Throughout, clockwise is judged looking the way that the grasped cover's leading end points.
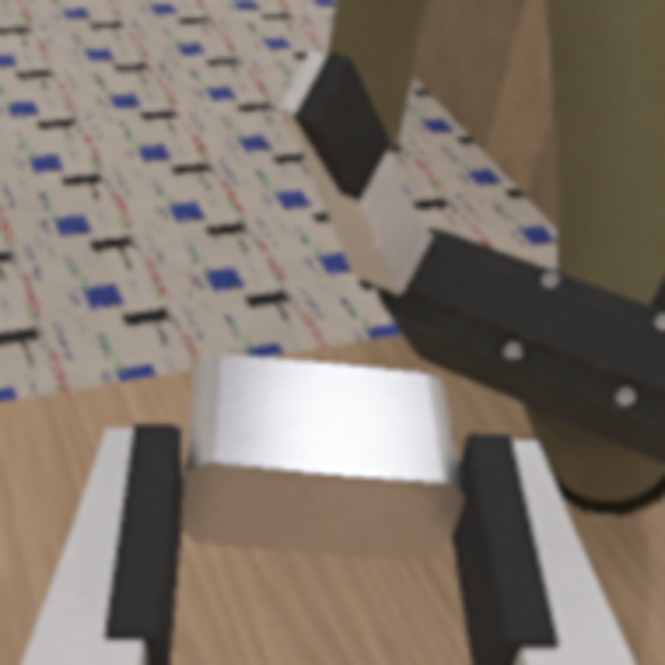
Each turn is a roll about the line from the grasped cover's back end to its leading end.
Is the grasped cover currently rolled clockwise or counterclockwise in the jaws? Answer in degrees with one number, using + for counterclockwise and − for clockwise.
-5

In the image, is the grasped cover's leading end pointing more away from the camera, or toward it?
Away
